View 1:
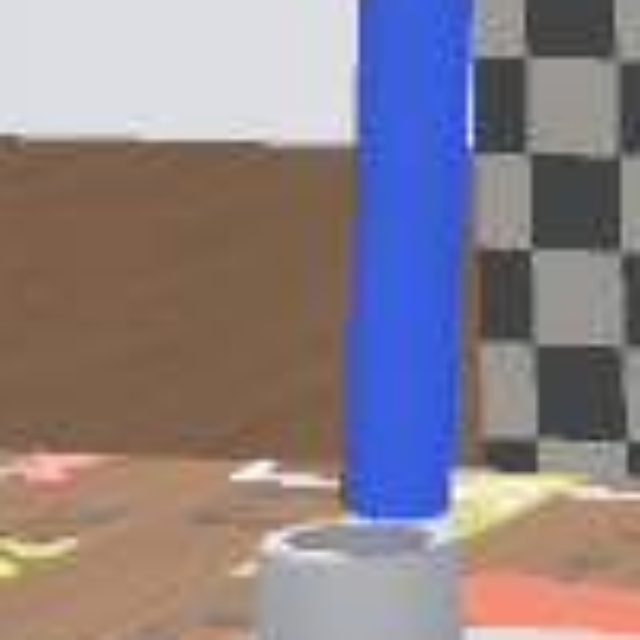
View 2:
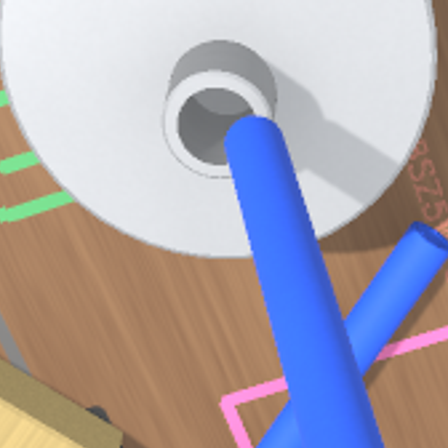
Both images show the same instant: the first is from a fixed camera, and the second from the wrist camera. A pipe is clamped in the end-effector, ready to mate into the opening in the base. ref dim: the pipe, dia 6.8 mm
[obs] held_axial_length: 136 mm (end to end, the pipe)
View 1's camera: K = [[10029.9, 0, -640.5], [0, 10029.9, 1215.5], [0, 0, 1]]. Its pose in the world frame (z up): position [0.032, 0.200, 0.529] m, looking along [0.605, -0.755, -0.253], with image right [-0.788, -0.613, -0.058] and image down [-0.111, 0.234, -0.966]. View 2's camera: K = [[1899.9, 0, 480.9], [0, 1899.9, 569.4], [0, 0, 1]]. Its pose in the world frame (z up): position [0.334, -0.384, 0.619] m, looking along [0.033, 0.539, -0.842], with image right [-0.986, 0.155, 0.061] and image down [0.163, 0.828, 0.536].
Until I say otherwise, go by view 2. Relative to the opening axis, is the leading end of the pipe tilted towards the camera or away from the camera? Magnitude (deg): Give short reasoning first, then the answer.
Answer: Leading end at (254, 144)
50 mm back along its center line: (319, 364)
If it were straight, that would be at (232, 336)
The difference has a component of 18.4 px away from the camera
At about 9.91 px/mm, that's 18.4 / 9.91 = 1.9 mm
Its tail end leans asin(1.9 / 50) = 2° that way, so its leading end points towards the camera
Final answer: Towards, 2 degrees

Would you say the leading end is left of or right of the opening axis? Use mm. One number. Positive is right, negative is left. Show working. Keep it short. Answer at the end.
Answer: Leading end at (254, 144), opening at (217, 126)
Gap along the axis ≈ 2.7 mm
Pushed straight in, it lands at (255, 135)
Its miss has a component of 38.8 px right
Scale that way ≈ 8.92 px/mm
Offset = 38.8 / 8.92 = 4.3 mm
Final answer: 4.3

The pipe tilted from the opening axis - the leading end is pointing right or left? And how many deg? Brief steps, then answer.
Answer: Leading end at (254, 144)
50 mm back along its center line: (319, 364)
If it were straight, that would be at (232, 336)
The difference has a component of 90.7 px right
At about 11.04 px/mm, that's 90.7 / 11.04 = 8.2 mm
Its tail end leans asin(8.2 / 50) = 9° that way, so its leading end points left
Final answer: Left, 9 degrees
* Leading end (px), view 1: (395, 503)
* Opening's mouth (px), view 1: (357, 537)
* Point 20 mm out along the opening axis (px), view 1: (346, 215)
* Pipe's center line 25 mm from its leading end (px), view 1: (411, 111)
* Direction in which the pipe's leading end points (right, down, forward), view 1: [0.00, 0.91, 0.40]
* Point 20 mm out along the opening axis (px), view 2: (206, 191)
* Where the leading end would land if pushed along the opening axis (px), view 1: (396, 547)

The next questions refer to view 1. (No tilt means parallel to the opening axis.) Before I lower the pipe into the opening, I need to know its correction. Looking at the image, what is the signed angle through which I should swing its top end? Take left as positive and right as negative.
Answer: 4°

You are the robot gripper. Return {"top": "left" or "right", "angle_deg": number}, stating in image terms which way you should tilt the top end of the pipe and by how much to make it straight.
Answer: {"top": "left", "angle_deg": 4}
